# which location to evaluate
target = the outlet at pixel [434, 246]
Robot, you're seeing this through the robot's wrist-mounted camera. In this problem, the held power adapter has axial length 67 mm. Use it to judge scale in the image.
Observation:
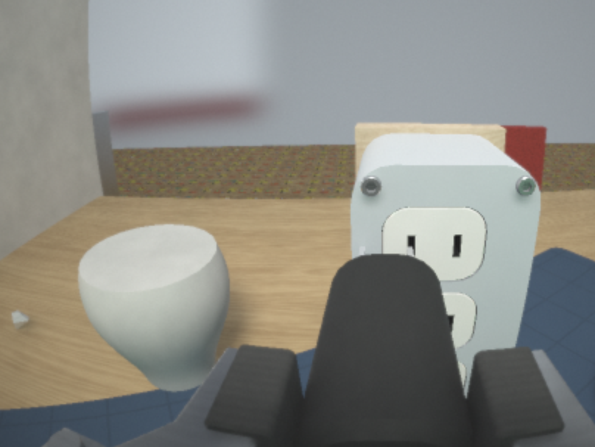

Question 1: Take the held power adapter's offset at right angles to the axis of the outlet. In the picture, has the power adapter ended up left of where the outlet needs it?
Yes
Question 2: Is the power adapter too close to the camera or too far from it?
Too far
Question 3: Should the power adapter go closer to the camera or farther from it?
Closer
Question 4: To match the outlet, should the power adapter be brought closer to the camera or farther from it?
Closer
